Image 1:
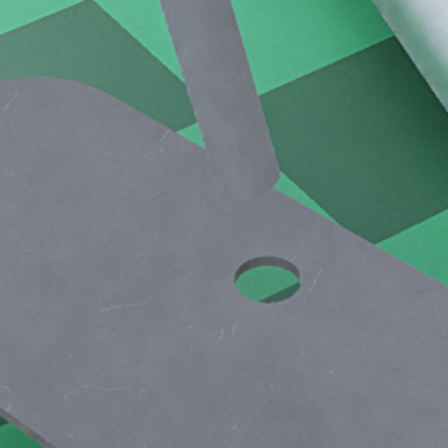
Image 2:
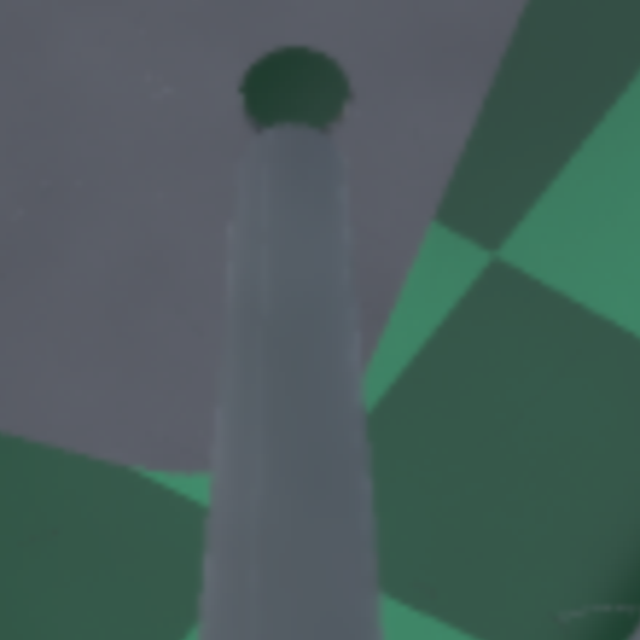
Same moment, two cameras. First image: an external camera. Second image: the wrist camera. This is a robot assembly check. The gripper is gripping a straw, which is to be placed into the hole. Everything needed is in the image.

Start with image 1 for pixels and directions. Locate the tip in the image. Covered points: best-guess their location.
(248, 179)

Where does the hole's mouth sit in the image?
(267, 279)

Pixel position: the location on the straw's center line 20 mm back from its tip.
(208, 44)

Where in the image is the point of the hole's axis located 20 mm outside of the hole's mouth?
(267, 159)

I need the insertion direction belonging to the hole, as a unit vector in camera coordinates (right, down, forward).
[0.06, 0.74, 0.67]

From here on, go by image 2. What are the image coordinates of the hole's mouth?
(295, 96)

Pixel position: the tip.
(290, 177)

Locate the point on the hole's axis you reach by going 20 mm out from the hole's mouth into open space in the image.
(299, 230)

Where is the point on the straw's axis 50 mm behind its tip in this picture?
(290, 442)

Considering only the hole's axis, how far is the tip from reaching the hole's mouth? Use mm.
16.5 mm

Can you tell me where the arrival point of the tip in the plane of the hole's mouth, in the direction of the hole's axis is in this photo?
(287, 70)

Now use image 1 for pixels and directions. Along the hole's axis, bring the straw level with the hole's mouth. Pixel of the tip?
(249, 277)

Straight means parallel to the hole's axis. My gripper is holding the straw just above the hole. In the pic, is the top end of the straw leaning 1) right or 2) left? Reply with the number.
2

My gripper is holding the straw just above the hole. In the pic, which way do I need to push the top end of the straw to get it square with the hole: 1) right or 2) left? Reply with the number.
1

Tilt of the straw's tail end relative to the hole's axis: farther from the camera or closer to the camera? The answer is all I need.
Farther

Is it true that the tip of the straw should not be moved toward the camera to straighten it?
Yes

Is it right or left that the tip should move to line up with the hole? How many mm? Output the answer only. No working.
Right, 2.3 mm

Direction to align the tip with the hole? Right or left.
Right

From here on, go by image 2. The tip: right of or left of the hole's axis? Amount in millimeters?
Left, 0.5 mm
